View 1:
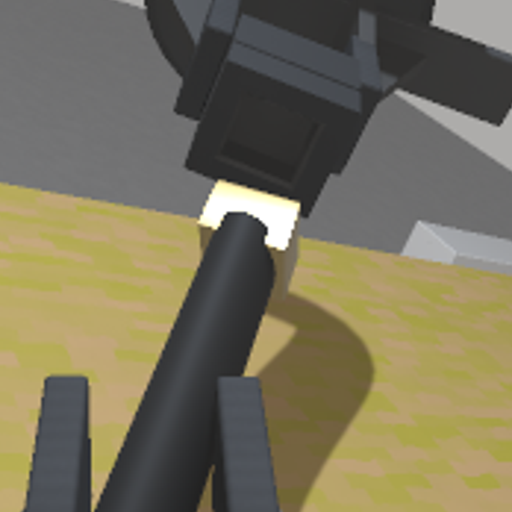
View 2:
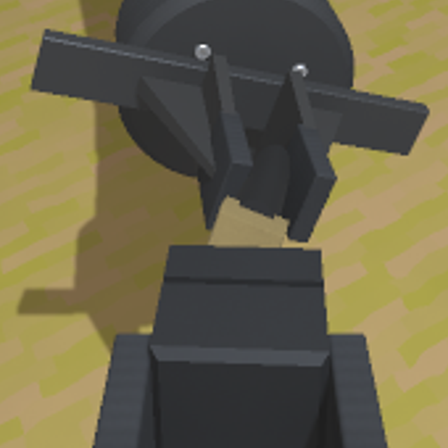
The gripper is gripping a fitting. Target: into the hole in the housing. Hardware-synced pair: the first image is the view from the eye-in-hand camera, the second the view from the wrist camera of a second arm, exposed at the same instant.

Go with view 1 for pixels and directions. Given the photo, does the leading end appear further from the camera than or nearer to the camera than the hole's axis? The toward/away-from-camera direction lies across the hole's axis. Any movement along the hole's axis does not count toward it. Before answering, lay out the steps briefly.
View 1: leading end at (259, 216), hole at (268, 141)
View 2: leading end at (240, 255), hole at (244, 306)
Let g be the gap along the axis, d the offset away from view 1's camera, and s the offset to the right in view 1
s ≈ 0.7 mm
In view 1 it looks 13.2 mm out along the axis: 0.54 g + 0.84 d = 13.2
In view 2 it looks 9.7 mm out along the axis: 0.7 g - 0.71 d + 0.13 s = 9.7
Solving: g = 18.0 mm, d = 4.2 mm
=> further
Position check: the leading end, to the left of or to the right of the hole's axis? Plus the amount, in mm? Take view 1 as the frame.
0.7 mm right
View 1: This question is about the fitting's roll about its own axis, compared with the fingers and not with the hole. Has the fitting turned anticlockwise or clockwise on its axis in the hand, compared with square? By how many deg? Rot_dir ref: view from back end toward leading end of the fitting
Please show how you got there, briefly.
Across its leading end, its midline runs from (222, 205) to (298, 227)
Square in the fingers, that would run from (222, 202) to (298, 230)
So it's rolled about 6° anticlockwise
=> 6 deg anticlockwise
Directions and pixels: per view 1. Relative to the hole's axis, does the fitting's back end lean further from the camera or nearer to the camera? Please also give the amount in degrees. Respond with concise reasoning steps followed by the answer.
If it were straight, the fitting would be seen about 38° from end-on
It's seen about 56° from end-on
Its back end leans 56 - 38 = 18° further from the camera, so its leading end points nearer to the camera
=> 18 deg further
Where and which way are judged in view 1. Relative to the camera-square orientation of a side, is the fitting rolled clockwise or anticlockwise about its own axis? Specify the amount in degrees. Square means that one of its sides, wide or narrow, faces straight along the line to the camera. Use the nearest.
13 deg anticlockwise
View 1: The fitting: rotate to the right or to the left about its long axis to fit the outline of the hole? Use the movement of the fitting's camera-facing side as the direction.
right
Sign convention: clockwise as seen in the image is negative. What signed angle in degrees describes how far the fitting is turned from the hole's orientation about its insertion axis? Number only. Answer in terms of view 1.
18
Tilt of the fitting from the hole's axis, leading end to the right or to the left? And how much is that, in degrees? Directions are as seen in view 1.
10 deg right
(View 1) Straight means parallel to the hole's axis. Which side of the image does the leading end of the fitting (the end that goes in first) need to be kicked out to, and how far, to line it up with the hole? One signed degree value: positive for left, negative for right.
10°
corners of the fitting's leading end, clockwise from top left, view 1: (220, 179), (298, 202), (297, 251), (223, 228)
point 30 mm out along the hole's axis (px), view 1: (251, 240)
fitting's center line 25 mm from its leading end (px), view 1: (211, 341)
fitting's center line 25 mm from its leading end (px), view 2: (254, 216)
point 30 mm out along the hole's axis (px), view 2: (249, 205)
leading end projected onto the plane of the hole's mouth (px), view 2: (236, 322)
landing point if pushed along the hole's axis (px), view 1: (268, 159)
